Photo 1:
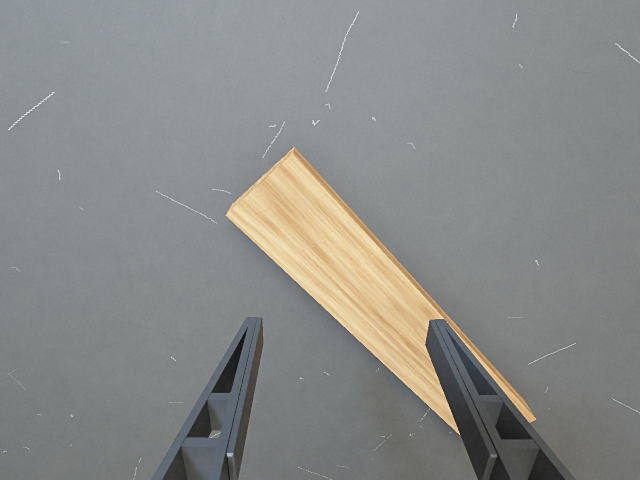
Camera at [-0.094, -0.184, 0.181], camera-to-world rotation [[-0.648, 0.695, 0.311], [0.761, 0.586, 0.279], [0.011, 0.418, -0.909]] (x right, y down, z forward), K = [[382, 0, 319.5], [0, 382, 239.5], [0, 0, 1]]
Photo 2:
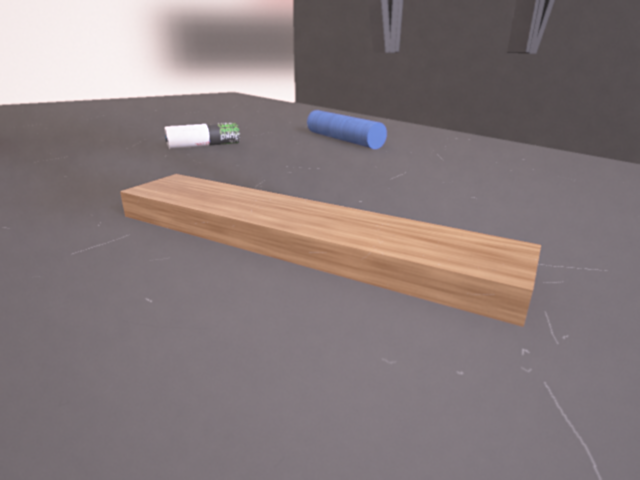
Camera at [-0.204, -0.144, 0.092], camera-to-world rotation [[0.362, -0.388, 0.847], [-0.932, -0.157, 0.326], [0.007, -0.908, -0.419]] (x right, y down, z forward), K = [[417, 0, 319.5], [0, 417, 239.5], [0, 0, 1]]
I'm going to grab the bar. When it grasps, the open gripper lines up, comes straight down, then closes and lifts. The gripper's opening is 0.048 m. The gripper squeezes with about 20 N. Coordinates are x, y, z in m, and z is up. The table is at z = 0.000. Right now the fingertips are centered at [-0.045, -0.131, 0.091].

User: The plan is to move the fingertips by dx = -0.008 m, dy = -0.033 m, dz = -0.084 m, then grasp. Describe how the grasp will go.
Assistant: It slips out as the fingers close.
